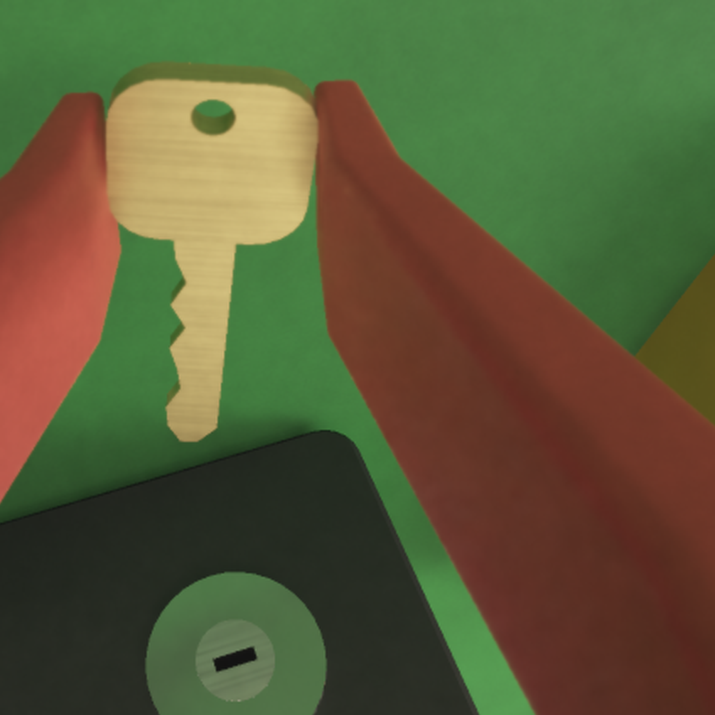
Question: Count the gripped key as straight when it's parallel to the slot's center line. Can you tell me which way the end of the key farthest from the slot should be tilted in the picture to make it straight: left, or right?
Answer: Left
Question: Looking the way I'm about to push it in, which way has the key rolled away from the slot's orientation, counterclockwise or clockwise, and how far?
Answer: Clockwise, 17°.
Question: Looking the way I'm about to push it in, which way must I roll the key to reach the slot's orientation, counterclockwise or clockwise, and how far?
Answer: Counterclockwise, 17°.
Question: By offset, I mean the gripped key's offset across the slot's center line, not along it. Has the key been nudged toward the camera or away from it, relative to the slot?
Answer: Away from it
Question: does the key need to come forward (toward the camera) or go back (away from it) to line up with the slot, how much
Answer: forward, 3.1 mm
